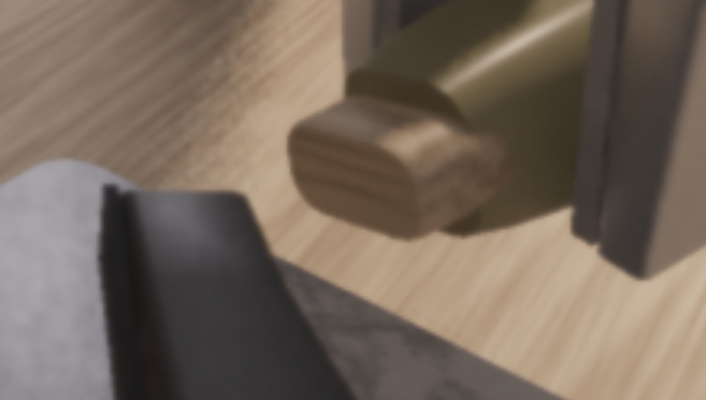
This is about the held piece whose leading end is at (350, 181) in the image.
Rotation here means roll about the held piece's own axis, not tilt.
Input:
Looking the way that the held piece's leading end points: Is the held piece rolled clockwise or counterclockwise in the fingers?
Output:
clockwise
